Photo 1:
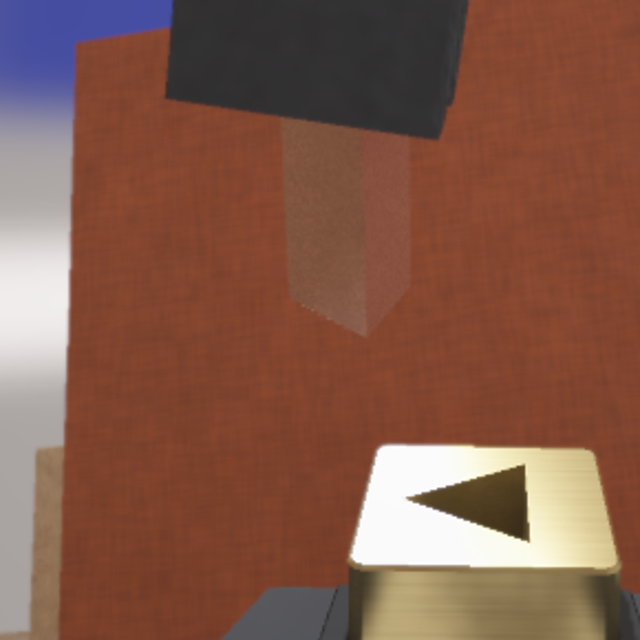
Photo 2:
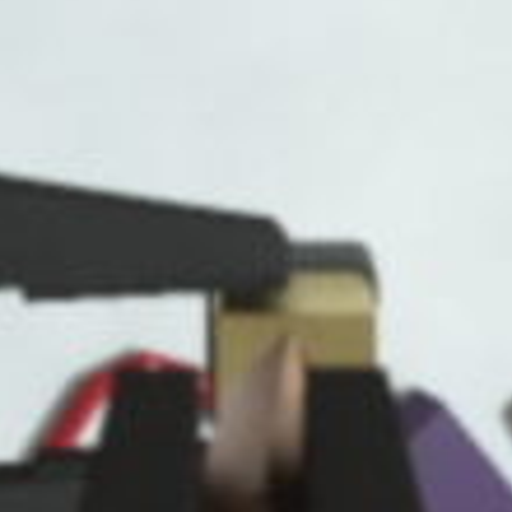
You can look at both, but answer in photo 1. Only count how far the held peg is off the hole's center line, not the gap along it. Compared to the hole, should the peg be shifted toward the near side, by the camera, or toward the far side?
Toward the far side, 2 mm.
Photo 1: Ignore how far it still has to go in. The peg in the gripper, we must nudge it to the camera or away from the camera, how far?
Away from the camera, 2 mm.
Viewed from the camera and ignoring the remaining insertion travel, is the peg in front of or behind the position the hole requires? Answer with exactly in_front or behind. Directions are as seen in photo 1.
in_front
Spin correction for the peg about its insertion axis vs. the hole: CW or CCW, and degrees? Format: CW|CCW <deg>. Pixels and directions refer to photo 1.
CCW 14
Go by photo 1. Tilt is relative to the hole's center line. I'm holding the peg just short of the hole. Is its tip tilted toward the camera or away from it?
Away from the camera.
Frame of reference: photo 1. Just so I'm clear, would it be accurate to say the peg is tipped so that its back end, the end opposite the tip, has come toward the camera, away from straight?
Yes
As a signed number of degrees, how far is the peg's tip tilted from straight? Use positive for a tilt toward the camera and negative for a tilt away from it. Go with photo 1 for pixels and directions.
-5°
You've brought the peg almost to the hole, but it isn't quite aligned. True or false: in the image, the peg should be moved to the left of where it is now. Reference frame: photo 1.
False
